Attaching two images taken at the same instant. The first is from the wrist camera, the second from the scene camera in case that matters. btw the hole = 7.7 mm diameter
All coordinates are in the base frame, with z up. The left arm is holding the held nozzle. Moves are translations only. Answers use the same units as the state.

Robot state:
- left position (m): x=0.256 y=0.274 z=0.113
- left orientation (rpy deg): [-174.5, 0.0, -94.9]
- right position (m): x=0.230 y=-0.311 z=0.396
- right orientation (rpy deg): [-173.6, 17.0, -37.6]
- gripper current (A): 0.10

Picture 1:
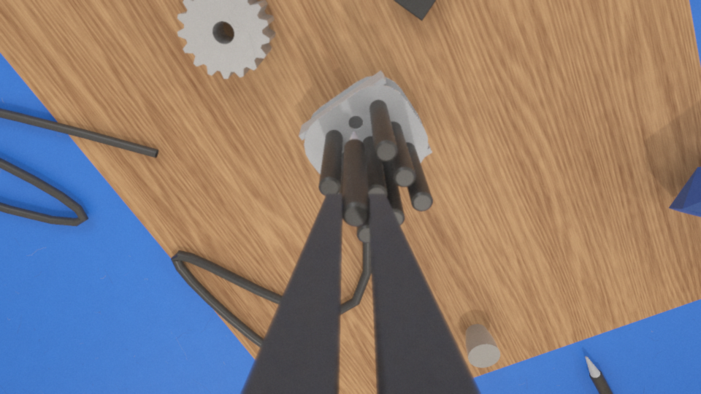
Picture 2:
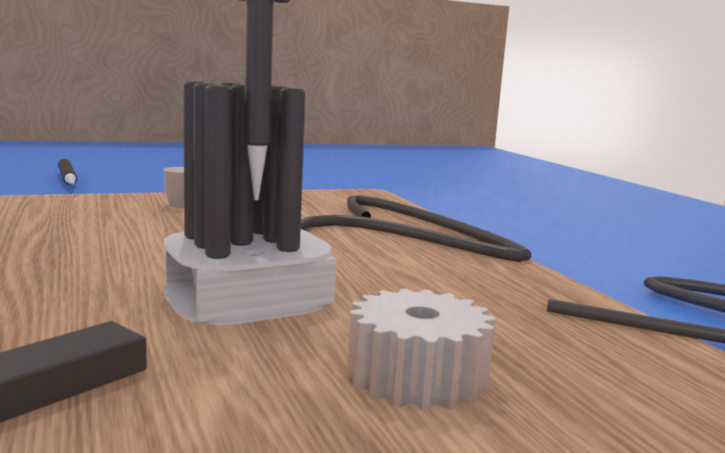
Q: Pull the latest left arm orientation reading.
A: [-174.5, 0.0, -94.9]
